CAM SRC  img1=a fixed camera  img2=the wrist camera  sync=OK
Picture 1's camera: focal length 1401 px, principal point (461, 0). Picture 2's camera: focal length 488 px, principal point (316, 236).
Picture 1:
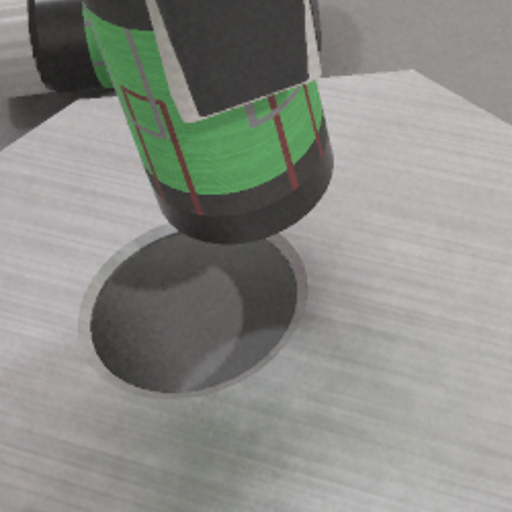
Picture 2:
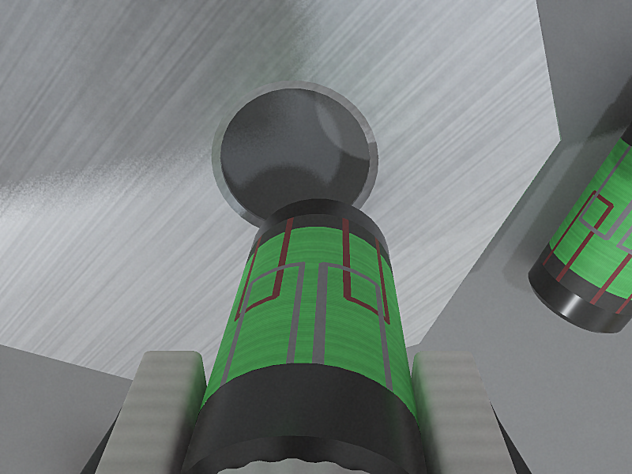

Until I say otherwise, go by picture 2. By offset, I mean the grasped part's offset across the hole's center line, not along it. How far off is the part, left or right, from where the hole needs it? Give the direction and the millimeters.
7 mm right
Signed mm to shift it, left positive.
7 mm
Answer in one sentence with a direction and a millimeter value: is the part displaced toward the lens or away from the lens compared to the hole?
It is displaced 14 mm away from the lens.
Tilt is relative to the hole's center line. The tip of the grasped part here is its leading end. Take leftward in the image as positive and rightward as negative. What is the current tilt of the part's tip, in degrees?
-2°
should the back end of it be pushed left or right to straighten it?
right
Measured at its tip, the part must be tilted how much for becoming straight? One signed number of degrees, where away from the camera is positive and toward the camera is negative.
-2°
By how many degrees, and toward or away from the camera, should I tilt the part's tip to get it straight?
2 degrees, toward the camera.
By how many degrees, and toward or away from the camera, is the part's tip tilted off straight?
2 degrees, away from the camera.
